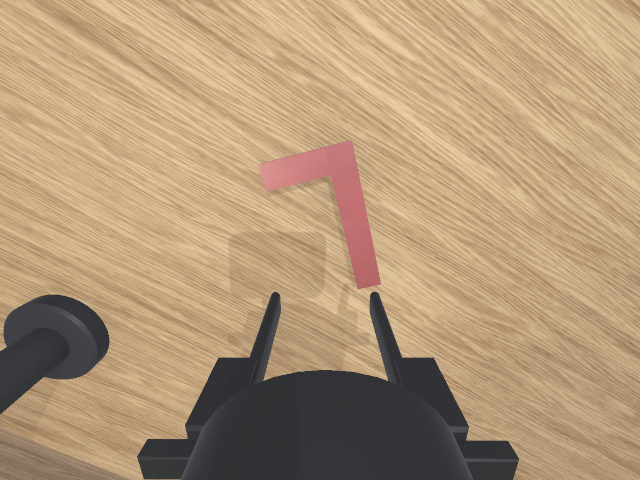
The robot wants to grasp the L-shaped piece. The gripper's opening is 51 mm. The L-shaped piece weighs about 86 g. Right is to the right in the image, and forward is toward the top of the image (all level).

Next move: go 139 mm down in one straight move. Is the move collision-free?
No
